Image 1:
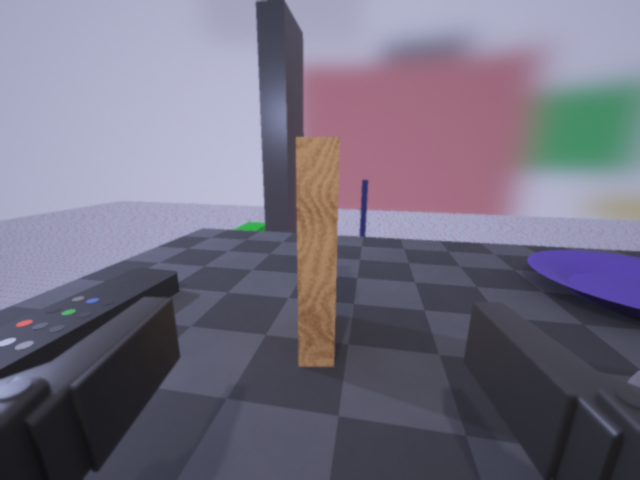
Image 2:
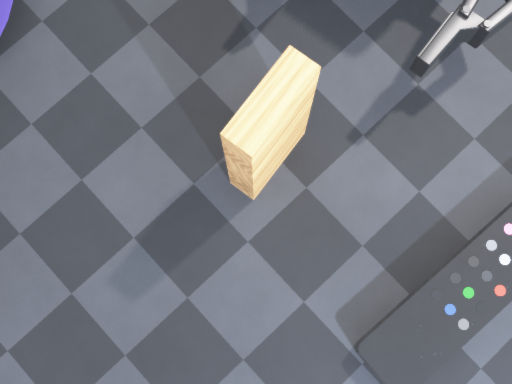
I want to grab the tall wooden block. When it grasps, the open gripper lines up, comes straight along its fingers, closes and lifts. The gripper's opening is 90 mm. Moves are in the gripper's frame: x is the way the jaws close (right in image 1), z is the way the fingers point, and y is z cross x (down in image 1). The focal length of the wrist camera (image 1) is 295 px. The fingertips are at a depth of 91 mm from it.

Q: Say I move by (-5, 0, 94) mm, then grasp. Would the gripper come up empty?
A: No

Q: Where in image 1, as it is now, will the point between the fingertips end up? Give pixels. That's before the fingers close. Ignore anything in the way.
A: (315, 244)

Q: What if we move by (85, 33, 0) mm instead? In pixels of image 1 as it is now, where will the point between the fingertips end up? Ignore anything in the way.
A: (571, 420)

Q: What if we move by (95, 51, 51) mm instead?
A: (504, 364)

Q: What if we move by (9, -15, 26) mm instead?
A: (345, 257)

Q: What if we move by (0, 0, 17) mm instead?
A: (321, 304)

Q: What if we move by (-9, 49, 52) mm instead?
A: (305, 355)

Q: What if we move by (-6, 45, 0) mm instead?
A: (302, 444)

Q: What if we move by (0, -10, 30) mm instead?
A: (321, 265)
